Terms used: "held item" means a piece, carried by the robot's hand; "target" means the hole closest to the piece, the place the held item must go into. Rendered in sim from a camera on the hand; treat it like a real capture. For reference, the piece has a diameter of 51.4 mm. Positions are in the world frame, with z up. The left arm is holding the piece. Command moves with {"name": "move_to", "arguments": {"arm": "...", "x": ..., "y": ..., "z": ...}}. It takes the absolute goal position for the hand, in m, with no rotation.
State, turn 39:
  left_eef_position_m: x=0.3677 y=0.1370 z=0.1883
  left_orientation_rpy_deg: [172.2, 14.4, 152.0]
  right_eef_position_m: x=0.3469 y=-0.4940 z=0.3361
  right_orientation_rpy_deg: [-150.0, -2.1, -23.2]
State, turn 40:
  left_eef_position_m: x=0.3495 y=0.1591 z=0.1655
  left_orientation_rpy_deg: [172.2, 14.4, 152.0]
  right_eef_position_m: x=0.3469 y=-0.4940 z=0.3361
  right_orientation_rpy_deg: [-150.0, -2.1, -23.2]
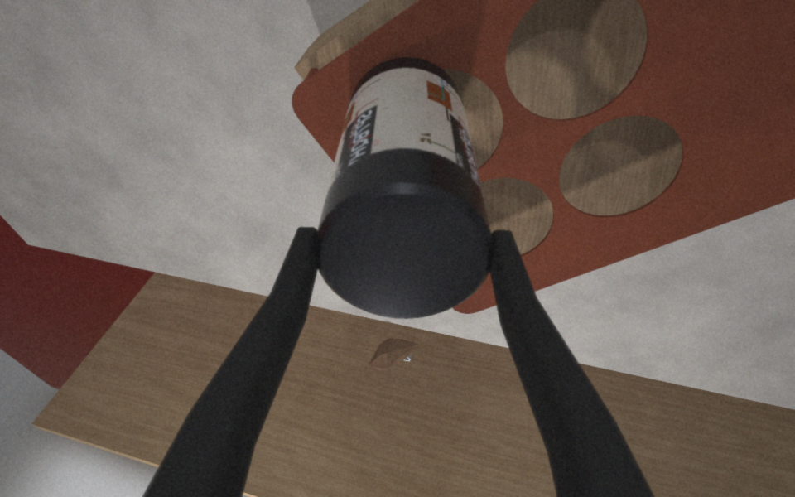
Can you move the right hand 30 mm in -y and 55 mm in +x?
{"name": "move_to", "arguments": {"arm": "right", "x": 0.4019, "y": -0.5240, "z": 0.3361}}
